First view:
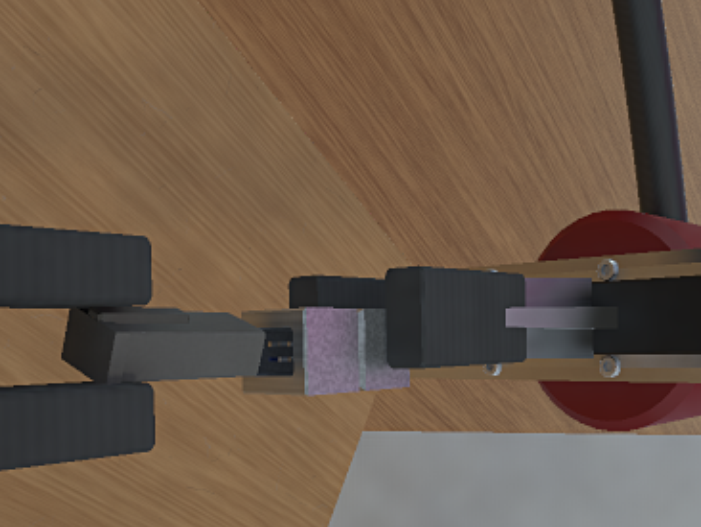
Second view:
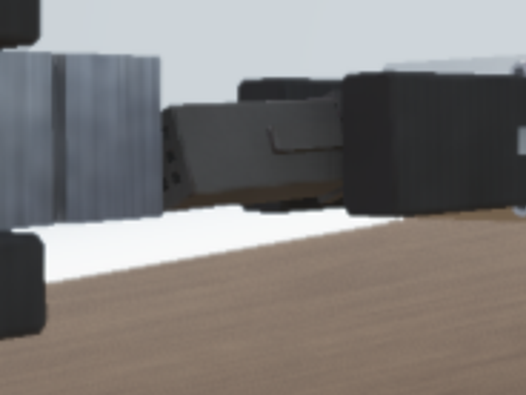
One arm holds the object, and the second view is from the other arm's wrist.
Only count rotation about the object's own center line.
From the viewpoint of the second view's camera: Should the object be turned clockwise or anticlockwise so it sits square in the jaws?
Clockwise
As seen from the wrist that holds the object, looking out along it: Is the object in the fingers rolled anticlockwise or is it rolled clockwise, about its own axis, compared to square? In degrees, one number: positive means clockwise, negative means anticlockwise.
20
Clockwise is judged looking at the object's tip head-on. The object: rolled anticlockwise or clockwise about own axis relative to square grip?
Anticlockwise
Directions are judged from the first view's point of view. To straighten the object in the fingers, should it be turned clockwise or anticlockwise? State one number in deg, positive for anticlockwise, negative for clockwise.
20
